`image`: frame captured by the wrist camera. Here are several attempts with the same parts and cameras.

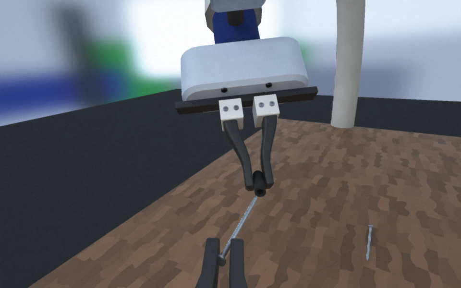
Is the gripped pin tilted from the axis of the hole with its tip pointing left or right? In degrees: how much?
21° right

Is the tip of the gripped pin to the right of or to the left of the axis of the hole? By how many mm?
2 mm left

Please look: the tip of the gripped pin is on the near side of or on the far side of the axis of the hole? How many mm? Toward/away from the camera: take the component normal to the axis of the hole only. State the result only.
4 mm to the near side
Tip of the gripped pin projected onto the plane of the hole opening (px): [256, 186]

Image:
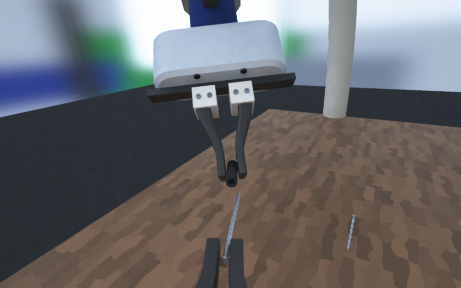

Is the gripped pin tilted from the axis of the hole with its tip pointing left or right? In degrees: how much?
7° right

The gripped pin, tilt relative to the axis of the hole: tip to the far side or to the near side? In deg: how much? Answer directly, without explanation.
1° to the far side

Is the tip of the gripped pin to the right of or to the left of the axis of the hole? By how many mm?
5 mm right

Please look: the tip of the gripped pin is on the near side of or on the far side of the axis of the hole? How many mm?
4 mm to the far side
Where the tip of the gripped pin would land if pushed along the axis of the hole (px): [239, 187]

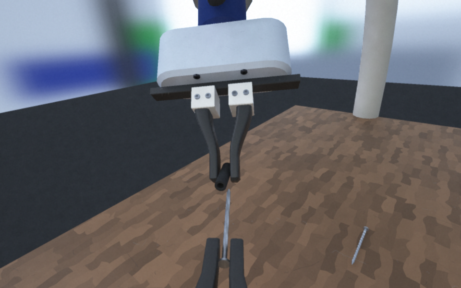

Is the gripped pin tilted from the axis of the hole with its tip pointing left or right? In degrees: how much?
8° left

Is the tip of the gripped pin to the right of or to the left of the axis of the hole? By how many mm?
6 mm right

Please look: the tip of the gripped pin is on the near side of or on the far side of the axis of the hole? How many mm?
2 mm to the near side
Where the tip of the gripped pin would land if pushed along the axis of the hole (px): [229, 186]
